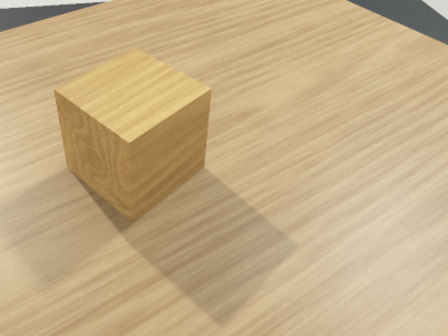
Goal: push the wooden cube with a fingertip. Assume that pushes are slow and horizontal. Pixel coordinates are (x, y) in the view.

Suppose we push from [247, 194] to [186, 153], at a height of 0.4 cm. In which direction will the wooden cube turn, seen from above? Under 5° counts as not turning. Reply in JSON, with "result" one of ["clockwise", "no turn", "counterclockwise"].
{"result": "counterclockwise"}
